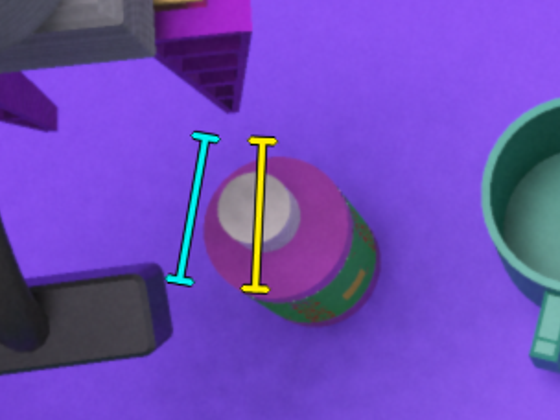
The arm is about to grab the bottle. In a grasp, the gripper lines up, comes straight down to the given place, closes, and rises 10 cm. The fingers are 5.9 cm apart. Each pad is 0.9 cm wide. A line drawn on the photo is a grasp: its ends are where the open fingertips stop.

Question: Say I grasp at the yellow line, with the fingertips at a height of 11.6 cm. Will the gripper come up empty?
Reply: No
